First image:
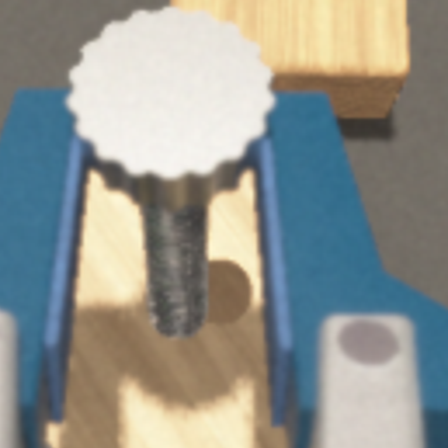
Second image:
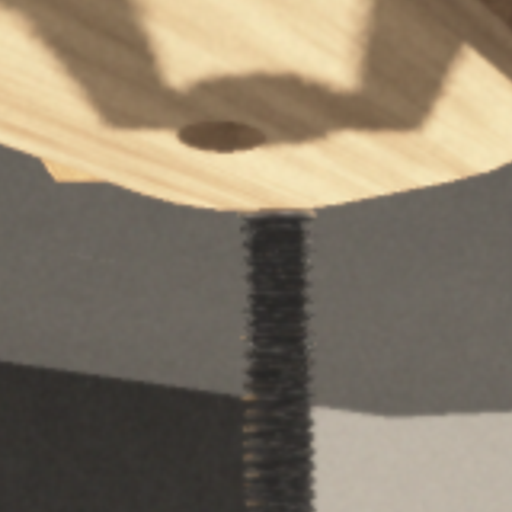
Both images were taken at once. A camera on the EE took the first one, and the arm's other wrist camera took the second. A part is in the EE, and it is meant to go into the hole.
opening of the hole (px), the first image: (220, 290)
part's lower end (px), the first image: (178, 312)
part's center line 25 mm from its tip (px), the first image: (175, 226)
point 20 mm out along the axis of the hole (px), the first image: (225, 256)
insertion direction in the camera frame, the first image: [0.00, 0.41, 0.91]
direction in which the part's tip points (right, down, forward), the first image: [0.01, 0.59, 0.81]
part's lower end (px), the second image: (276, 211)
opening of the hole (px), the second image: (221, 137)
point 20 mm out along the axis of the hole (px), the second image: (221, 328)
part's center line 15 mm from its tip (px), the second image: (278, 361)
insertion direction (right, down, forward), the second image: [0.00, -1.00, -0.02]
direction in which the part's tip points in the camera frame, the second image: [-0.01, -0.98, -0.22]
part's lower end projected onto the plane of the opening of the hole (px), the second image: (276, 120)
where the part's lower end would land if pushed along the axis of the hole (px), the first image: (178, 325)

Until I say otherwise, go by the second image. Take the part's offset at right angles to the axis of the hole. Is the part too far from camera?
No

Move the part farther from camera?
Yes

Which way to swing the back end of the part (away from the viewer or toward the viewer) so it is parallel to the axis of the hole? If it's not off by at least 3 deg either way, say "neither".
toward

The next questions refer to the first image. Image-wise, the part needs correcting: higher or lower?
Higher

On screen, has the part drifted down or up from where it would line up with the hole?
Down

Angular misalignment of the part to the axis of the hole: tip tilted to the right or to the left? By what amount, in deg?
1 deg right
